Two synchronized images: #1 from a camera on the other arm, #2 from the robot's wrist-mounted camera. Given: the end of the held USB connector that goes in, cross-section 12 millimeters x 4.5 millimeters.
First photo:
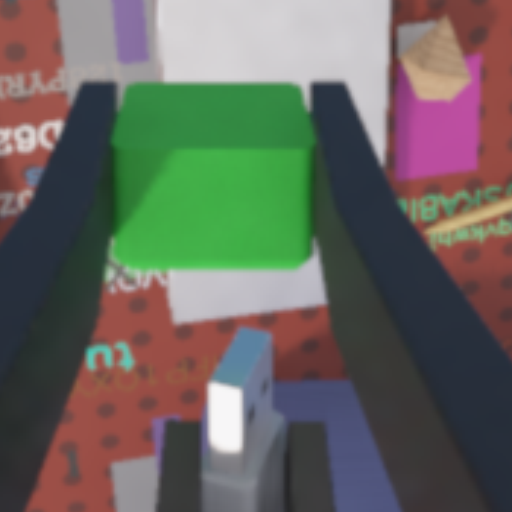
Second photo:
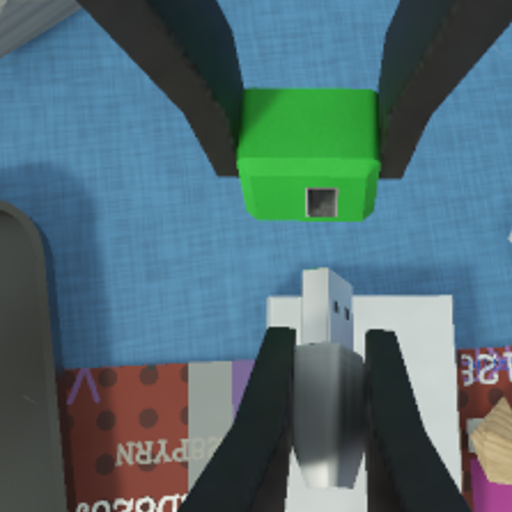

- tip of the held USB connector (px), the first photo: (240, 355)
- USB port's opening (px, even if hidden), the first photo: (230, 229)
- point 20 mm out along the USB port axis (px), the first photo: (230, 375)
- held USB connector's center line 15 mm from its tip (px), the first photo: (242, 461)
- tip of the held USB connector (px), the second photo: (328, 277)
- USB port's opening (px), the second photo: (321, 202)
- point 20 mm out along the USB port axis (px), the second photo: (319, 313)
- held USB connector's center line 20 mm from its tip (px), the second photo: (329, 404)
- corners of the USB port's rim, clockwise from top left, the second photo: (306, 187), (336, 188), (335, 216), (308, 216)
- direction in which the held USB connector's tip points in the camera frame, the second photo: [-0.02, -0.89, 0.46]
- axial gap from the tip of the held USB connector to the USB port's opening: 15.0 mm
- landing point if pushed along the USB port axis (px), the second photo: (329, 194)
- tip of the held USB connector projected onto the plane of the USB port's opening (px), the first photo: (241, 242)
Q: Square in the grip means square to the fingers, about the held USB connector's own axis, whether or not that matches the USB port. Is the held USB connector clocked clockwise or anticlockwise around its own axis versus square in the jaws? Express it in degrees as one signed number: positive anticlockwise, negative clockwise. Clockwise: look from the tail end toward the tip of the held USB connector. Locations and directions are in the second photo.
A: 21
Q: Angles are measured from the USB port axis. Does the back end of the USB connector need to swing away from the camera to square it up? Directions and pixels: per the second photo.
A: No
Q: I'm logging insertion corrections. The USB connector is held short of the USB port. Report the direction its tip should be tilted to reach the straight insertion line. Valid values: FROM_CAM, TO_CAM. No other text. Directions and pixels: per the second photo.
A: FROM_CAM
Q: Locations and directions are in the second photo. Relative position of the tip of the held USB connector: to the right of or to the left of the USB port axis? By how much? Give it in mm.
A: 1.3 mm right
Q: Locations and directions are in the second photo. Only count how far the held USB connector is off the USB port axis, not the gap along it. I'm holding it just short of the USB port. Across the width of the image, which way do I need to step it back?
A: To the left.
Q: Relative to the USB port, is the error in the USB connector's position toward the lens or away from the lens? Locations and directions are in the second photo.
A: Toward the lens
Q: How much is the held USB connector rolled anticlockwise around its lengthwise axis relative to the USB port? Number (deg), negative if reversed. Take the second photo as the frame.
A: 21
